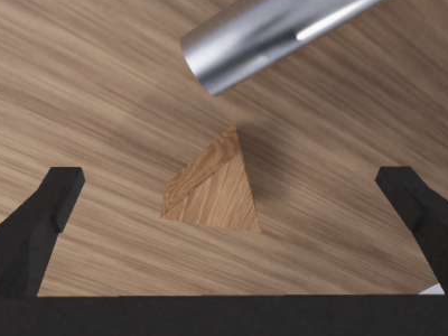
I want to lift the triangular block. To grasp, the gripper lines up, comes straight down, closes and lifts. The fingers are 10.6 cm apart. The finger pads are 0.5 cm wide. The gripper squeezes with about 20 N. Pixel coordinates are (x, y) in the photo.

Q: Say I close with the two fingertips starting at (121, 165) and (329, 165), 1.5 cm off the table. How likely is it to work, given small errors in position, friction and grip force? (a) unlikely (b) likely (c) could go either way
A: c
